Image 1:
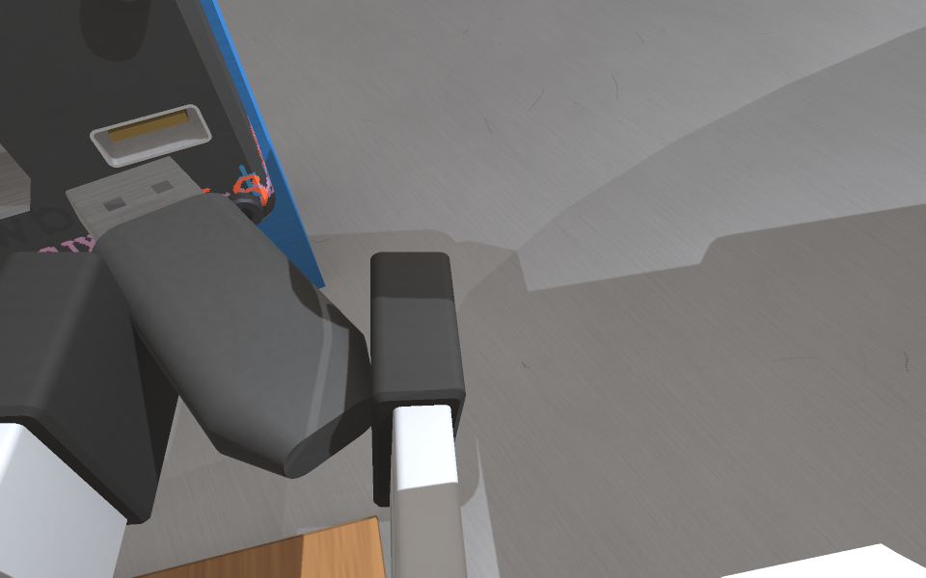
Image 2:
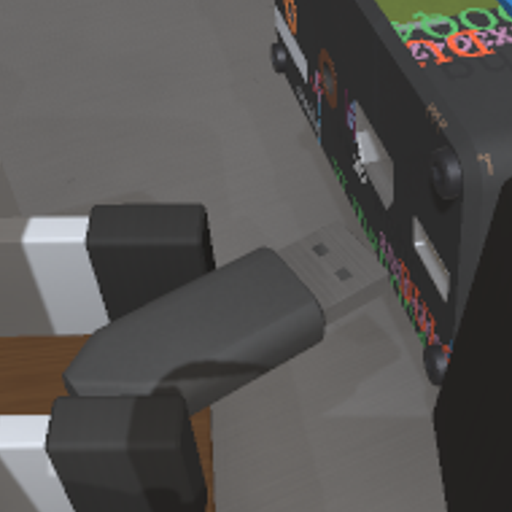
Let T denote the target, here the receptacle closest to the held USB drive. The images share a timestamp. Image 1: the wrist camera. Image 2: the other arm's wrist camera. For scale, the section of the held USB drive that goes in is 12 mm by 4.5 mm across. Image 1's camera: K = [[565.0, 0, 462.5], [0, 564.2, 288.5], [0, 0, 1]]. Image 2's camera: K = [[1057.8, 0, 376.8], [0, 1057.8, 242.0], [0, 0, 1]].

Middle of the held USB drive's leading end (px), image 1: (125, 187)
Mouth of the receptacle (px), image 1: (153, 136)
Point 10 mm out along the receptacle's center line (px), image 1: (160, 182)
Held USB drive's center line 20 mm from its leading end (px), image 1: (203, 280)
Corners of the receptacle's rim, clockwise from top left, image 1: (91, 134), (193, 106), (209, 138), (113, 165)
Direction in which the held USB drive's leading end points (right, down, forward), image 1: [-0.68, -0.57, 0.46]
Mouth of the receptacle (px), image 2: (430, 258)
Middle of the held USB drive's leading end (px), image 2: (363, 255)
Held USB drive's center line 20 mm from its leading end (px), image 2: (244, 318)
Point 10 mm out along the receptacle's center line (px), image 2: (363, 274)
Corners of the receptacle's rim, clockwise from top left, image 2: (415, 217), (447, 274), (446, 301), (414, 244)
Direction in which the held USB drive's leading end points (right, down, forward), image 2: [0.79, -0.42, 0.46]
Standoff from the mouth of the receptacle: 8.6 mm
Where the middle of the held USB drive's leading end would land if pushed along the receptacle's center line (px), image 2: (420, 241)
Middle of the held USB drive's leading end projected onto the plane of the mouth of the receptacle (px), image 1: (122, 146)
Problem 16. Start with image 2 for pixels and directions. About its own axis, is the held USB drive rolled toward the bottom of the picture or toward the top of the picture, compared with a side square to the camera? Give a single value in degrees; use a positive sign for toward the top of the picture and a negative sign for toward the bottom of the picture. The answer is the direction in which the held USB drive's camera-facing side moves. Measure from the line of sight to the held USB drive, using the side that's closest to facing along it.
32
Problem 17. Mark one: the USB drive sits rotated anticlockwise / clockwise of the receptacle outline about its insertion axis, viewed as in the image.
clockwise
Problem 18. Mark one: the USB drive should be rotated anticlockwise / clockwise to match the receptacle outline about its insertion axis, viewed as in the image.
anticlockwise
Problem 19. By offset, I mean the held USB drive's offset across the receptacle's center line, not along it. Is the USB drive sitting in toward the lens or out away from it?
out
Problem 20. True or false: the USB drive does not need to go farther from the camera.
True
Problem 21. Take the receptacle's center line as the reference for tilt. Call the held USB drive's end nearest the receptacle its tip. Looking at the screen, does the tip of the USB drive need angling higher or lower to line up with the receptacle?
Lower
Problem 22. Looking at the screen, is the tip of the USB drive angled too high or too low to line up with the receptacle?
Too high
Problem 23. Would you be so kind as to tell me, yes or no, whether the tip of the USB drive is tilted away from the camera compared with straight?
Yes
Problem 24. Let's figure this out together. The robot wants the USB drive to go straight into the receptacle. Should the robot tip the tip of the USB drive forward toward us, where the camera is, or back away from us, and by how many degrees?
Forward toward us, 14 degrees.
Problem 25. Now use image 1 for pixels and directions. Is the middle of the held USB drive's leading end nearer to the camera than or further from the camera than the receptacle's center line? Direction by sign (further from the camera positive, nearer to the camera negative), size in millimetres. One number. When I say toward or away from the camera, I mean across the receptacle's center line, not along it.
1.6
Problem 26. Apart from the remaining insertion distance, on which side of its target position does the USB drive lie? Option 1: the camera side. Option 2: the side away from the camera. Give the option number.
2
